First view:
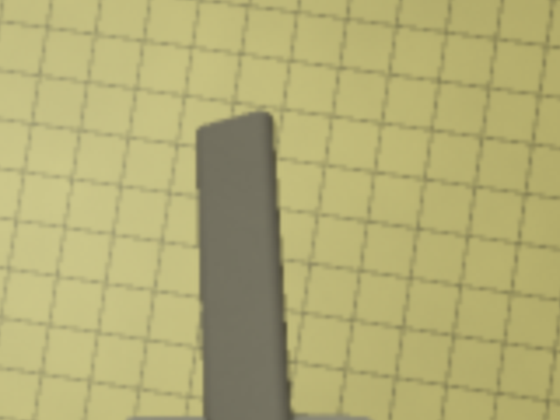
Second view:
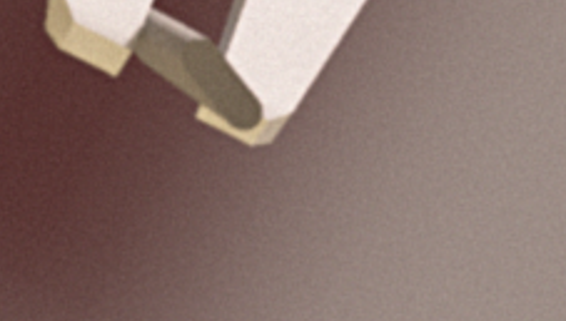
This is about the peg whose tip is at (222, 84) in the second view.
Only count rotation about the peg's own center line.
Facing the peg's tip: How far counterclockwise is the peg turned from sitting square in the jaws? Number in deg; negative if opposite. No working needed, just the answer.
-24
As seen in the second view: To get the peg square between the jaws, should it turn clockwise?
no
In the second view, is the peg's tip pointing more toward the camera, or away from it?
toward
